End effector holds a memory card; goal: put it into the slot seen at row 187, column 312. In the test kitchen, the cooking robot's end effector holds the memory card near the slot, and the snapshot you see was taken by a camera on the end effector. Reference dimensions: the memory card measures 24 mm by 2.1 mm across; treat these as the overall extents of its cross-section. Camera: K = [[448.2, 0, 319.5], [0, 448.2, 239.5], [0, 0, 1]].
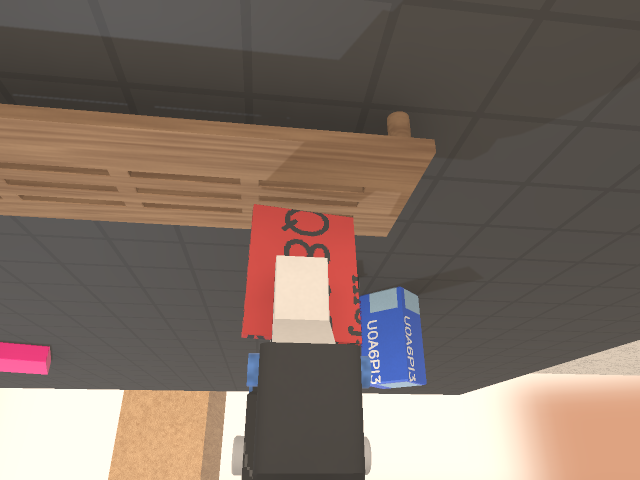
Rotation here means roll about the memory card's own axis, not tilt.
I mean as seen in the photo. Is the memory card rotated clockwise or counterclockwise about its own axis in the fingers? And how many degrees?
7° clockwise
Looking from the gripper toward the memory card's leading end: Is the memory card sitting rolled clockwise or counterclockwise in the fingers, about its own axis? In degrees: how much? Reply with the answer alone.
7° clockwise
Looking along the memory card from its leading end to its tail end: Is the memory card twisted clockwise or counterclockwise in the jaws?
counterclockwise
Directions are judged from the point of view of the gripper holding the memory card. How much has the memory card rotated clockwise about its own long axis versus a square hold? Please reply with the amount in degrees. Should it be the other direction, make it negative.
7
